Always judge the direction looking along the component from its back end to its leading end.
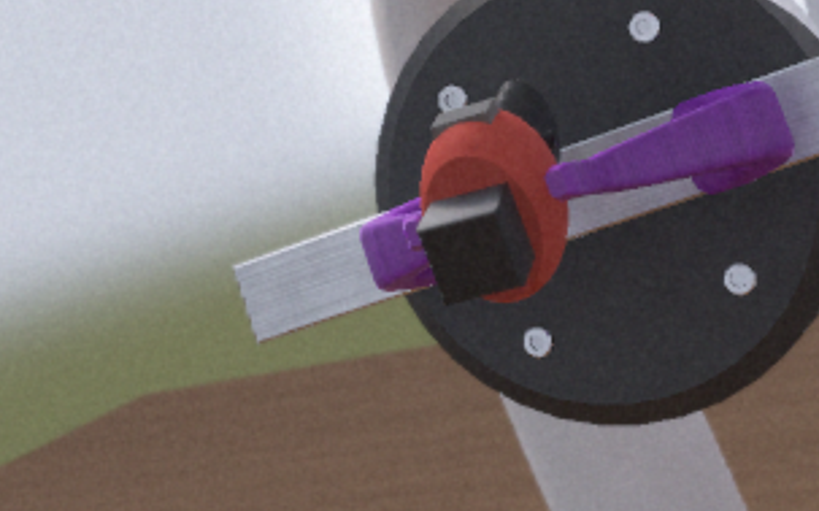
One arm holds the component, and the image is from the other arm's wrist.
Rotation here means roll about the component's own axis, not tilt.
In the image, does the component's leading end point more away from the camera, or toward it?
toward

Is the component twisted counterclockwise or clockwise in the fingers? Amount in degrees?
4° counterclockwise
